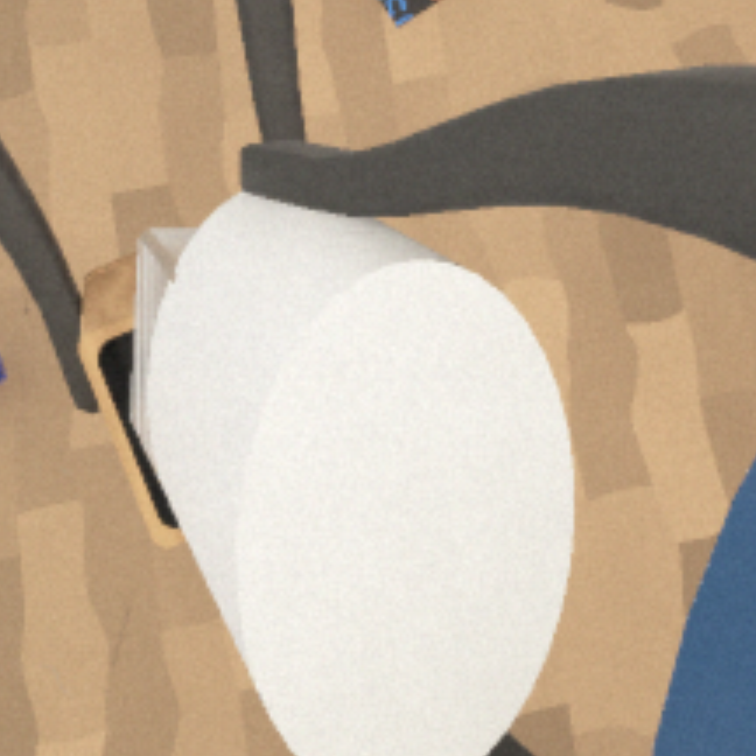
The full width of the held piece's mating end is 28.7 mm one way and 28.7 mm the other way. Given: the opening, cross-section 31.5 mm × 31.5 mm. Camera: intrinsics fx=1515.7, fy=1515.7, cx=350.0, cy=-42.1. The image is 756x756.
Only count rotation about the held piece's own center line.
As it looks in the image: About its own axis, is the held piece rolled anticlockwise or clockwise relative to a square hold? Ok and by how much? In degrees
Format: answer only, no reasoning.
6° clockwise
